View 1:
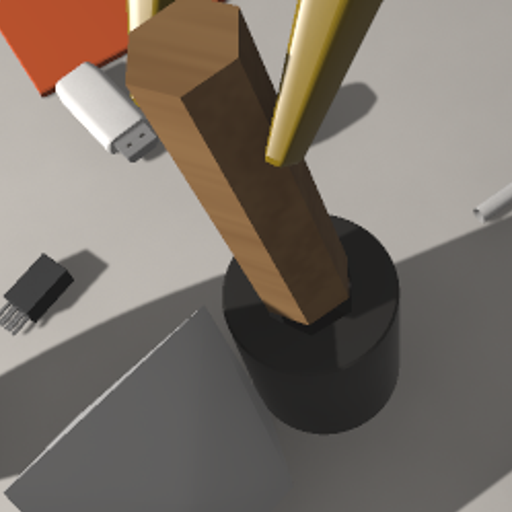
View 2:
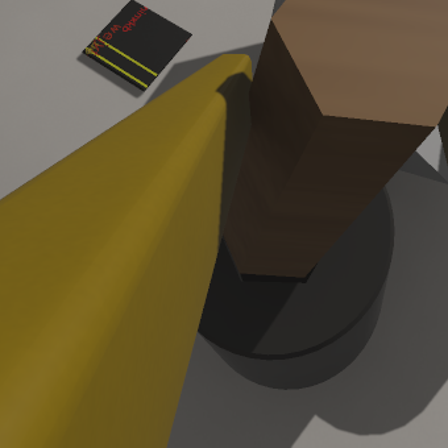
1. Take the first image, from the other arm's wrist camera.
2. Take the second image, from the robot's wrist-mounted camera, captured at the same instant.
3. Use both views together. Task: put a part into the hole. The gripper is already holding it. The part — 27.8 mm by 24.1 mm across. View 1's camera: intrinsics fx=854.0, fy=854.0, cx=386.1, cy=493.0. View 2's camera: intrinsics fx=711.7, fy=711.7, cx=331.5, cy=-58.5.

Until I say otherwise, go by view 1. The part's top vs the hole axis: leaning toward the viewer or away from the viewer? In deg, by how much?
9° away
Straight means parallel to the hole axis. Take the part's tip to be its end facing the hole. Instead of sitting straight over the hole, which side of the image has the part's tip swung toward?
Right
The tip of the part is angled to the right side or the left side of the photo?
It is angled to the right side.
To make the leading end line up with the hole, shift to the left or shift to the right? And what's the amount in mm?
0.0 mm
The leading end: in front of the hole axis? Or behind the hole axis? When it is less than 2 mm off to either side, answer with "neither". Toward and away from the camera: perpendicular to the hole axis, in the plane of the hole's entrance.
neither
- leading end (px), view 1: (308, 284)
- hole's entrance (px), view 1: (309, 292)
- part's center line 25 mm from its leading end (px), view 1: (280, 231)
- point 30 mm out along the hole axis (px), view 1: (298, 238)
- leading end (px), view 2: (275, 216)
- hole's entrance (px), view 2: (277, 223)
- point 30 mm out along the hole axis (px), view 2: (266, 178)
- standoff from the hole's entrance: 5.0 mm
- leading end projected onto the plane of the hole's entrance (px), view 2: (277, 223)
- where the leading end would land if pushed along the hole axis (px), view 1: (309, 292)
